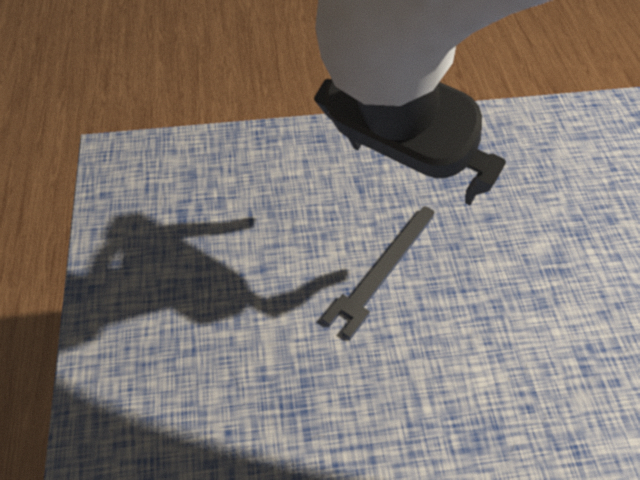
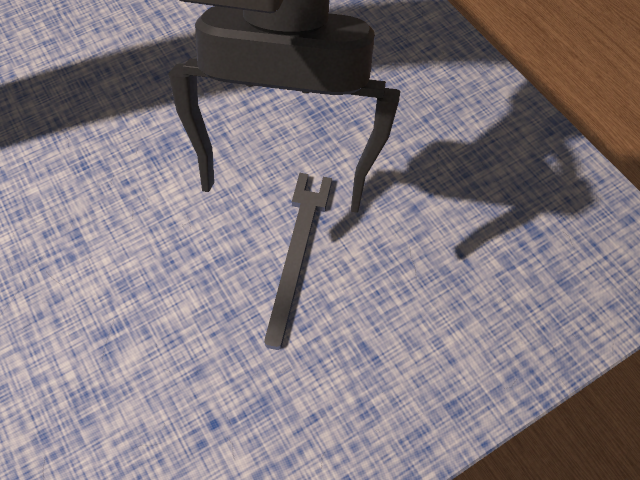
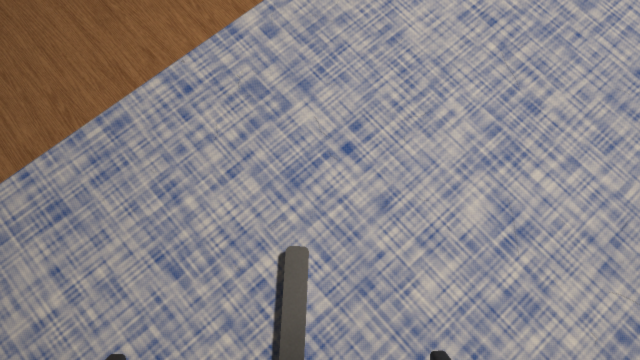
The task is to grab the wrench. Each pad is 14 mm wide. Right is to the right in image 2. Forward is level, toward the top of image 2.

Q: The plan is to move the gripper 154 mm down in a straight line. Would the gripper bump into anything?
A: Yes.
